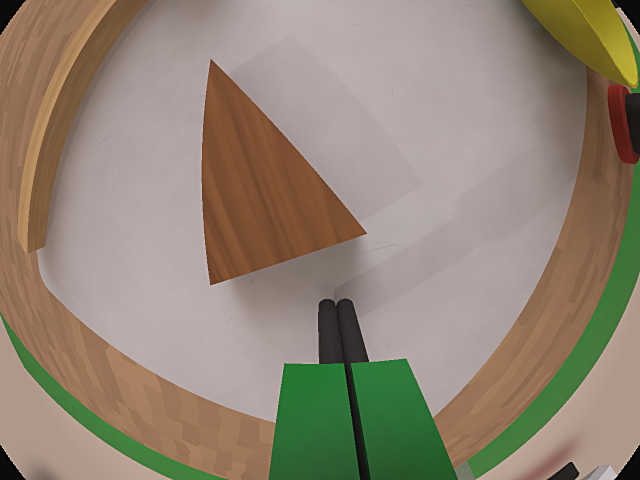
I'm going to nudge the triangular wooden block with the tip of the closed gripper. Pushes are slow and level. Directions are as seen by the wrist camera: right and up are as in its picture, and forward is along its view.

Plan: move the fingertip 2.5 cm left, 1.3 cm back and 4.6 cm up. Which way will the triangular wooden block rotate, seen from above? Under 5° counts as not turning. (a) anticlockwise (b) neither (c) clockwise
b

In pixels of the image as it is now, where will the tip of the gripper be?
[278, 218]

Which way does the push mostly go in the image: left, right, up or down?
up

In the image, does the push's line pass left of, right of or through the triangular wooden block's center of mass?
Through it
